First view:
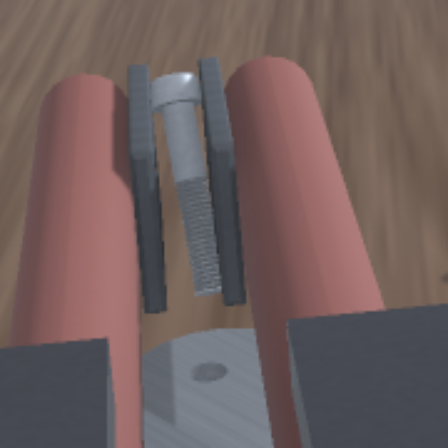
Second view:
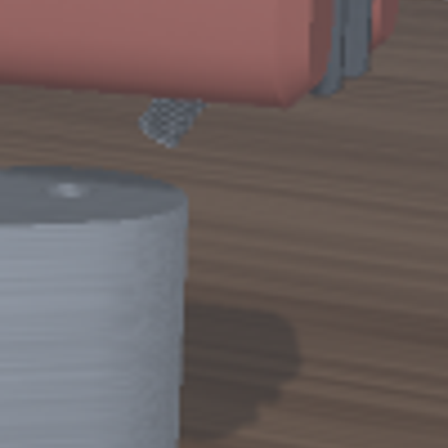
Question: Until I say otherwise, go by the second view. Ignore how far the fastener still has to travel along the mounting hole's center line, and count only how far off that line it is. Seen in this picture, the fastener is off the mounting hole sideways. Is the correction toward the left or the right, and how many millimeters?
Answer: Toward the left, 5 mm

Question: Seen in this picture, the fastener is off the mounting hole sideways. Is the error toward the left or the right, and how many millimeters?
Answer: Toward the right, 5 mm

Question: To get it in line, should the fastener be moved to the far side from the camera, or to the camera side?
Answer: To the far side from the camera, 3 mm.

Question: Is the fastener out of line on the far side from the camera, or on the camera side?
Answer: On the camera side, 3 mm.

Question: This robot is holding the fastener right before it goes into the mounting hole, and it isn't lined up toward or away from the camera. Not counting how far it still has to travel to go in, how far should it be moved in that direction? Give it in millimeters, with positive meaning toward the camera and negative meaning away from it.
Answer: -3 mm

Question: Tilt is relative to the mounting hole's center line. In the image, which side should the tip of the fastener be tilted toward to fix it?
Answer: Right

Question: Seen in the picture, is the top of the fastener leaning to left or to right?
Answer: right

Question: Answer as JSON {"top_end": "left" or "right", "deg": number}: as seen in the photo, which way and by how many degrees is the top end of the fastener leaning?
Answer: {"top_end": "right", "deg": 32}
